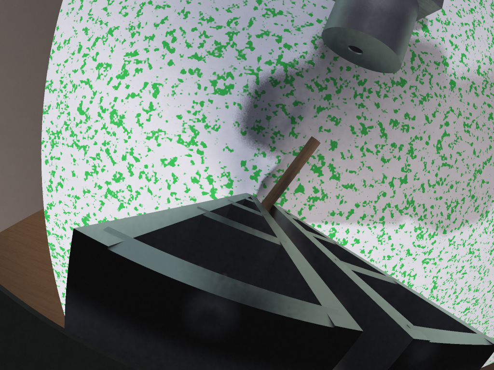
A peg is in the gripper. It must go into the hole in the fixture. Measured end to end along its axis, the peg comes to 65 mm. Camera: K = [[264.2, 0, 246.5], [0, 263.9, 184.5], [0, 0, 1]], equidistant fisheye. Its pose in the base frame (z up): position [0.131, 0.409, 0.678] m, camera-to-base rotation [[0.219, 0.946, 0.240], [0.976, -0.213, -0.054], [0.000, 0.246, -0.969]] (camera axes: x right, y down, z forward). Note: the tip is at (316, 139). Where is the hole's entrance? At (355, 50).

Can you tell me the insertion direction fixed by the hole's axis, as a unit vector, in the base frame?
[-0.81, 0.58, 0.00]

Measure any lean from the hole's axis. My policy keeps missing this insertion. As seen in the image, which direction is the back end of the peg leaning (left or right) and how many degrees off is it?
Left, 12 degrees

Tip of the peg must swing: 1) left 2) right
1

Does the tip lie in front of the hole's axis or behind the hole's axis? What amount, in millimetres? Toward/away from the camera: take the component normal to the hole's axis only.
3.7 mm behind

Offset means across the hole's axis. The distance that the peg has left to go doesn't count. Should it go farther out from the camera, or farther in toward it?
Farther in toward the camera, 3.7 mm.

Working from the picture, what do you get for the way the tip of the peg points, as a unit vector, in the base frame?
[-0.67, 0.75, 0.00]
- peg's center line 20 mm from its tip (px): (288, 176)
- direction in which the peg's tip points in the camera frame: [0.58, -0.79, -0.20]
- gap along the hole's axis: 44.2 mm
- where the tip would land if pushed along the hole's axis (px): (353, 52)
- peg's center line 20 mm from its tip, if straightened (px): (297, 180)
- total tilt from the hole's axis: 12°
